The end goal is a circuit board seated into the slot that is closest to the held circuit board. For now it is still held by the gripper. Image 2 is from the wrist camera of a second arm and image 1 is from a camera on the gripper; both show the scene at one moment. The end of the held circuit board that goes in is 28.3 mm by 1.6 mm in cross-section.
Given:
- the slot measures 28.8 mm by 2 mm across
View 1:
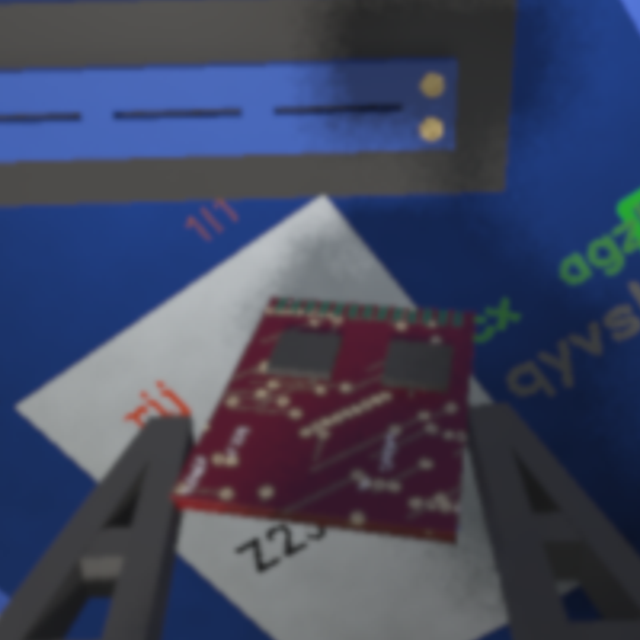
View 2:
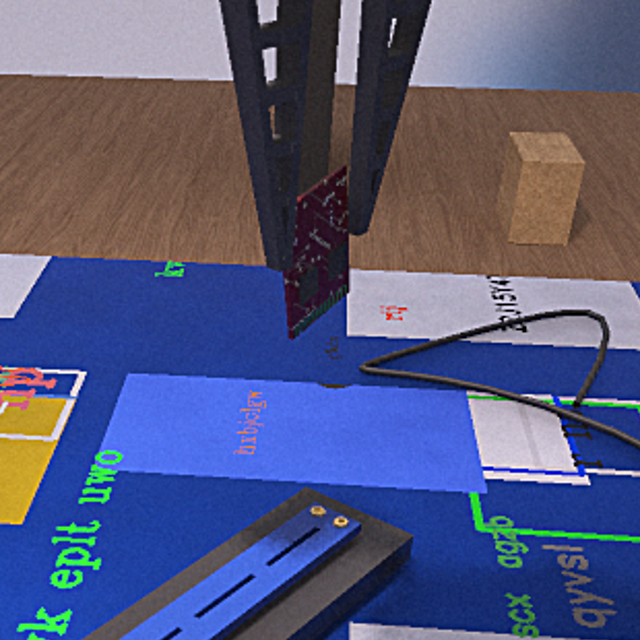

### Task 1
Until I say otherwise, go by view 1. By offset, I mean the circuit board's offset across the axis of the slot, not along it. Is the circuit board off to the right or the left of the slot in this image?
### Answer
The right
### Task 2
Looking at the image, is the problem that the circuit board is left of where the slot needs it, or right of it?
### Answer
It's right of it.
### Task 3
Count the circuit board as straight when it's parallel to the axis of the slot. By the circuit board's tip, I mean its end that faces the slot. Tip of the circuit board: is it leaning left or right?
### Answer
Right.
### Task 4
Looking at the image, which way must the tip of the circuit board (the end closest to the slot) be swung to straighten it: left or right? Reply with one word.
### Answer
left
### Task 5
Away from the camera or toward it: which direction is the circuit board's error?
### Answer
Away from the camera.
